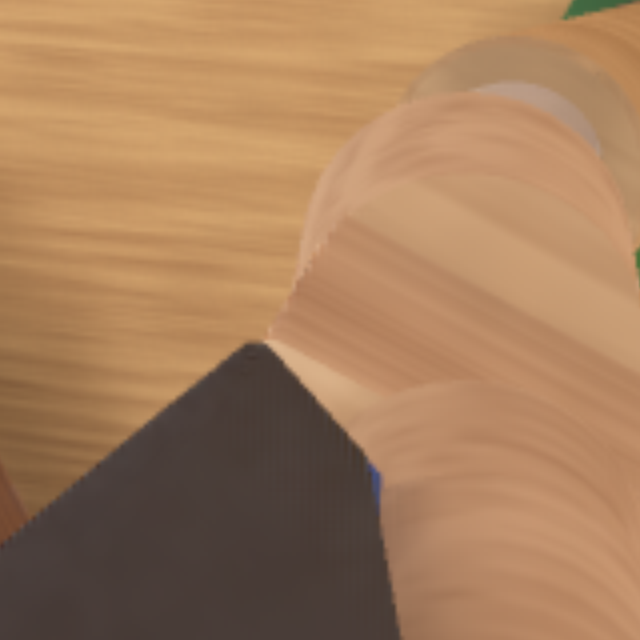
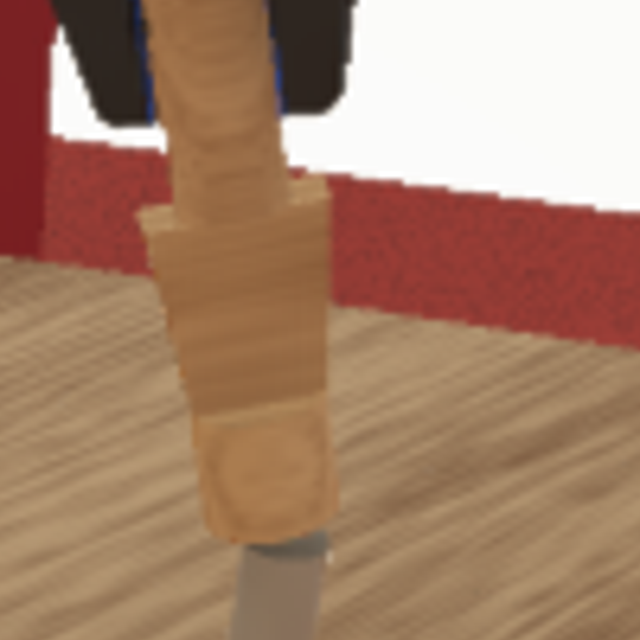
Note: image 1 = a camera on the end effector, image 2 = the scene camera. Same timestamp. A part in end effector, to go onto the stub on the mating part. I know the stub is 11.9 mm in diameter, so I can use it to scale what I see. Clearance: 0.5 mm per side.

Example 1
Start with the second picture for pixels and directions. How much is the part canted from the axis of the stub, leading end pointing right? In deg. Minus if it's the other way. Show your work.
Leading end at [272, 513]
50 mm back along its center line: [227, 159]
If it were straight, that would be at [324, 164]
The difference has a component of 96.7 px left
At about 7.86 px/mm, that's 96.7 / 7.86 = 12.3 mm
Its rear end leans asin(12.3 / 50) = 14° that way, so its leading end points right
Final answer: +14
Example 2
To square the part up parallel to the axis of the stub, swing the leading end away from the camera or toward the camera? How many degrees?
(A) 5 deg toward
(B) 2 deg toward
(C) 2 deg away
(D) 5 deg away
C
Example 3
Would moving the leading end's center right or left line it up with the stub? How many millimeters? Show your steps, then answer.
Leading end at [272, 513], stub at [286, 538]
Gap along the axis ≈ 3.1 mm
Pushed straight on, it lands at [269, 533]
Its miss has a component of 17.9 px left
Scale that way ≈ 7.41 px/mm
Offset = 17.9 / 7.41 = 2.4 mm
Final answer: Right, 2.4 mm
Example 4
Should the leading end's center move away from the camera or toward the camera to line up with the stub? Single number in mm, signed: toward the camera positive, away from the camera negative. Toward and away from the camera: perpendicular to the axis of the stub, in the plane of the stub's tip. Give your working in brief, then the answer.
Leading end at [272, 513], stub at [286, 538]
Gap along the axis ≈ 3.1 mm
Pushed straight on, it lands at [269, 533]
Its miss has a component of 2.9 px away from the camera
Scale that way ≈ 3.65 px/mm
Offset = 2.9 / 3.65 = 0.8 mm
Final answer: +0.8
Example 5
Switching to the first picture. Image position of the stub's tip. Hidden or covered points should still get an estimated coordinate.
[454, 205]
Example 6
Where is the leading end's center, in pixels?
[466, 250]
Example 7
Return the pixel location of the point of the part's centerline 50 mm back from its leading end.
[465, 606]
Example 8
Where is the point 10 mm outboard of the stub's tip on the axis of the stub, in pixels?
[423, 222]
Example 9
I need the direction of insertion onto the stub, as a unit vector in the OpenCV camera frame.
[0.16, -0.02, 0.99]
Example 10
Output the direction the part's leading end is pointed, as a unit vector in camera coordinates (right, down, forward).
[0.00, -0.21, 0.98]
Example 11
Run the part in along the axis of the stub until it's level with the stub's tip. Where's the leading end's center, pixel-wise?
[475, 244]
